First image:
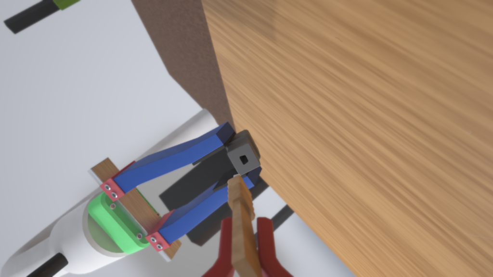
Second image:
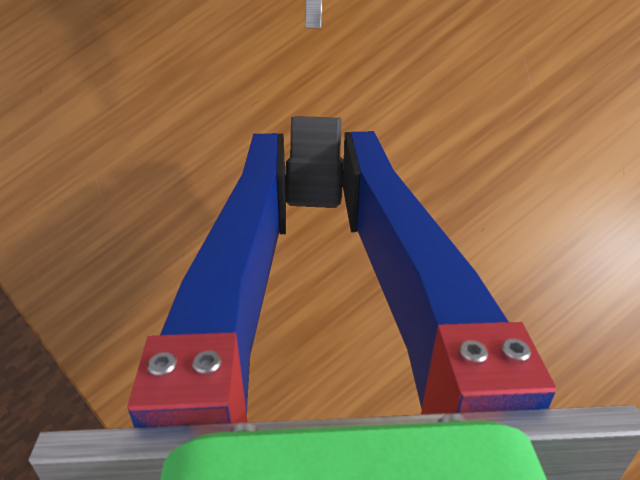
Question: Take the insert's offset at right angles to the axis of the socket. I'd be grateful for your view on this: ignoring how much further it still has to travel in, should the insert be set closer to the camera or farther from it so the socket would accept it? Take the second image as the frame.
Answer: farther

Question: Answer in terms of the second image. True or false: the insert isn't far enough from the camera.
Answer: True

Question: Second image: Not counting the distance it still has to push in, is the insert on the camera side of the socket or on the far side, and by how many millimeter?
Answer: On the camera side, 3.6 mm.

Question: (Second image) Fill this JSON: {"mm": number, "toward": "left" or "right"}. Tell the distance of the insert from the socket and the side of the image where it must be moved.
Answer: {"mm": 2.3, "toward": "right"}

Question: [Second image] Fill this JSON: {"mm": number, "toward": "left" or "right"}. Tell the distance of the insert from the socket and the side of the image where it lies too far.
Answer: {"mm": 2.3, "toward": "left"}
